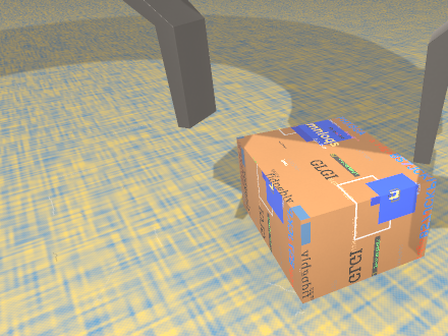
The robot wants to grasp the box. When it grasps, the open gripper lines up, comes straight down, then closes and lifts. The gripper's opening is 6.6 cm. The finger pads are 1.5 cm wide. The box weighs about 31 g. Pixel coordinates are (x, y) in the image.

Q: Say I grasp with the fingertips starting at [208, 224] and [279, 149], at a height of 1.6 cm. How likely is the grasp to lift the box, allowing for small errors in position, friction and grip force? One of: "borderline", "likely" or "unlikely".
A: unlikely
